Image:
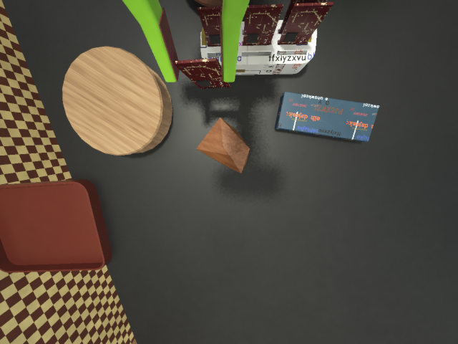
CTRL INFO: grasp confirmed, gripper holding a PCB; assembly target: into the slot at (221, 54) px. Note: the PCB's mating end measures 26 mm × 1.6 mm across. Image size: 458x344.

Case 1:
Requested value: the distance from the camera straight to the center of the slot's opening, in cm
20.4 cm
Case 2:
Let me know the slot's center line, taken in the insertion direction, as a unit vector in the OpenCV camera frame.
[0.05, -0.20, 0.98]
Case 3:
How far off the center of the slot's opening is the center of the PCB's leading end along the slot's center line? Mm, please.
27.0 mm
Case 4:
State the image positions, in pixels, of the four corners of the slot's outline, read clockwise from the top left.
(207, 52), (236, 52), (236, 56), (207, 56)
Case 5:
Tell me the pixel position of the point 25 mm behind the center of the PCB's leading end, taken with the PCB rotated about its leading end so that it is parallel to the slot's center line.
(210, 77)
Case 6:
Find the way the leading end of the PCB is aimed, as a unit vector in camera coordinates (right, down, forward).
[0.15, -0.21, 0.97]
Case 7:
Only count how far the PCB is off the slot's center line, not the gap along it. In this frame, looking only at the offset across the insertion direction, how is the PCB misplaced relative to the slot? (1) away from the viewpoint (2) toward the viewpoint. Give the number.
2
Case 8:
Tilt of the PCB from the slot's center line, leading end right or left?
Right
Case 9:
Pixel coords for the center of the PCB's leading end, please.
(215, 87)
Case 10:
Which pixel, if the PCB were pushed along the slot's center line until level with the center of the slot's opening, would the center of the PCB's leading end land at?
(218, 95)
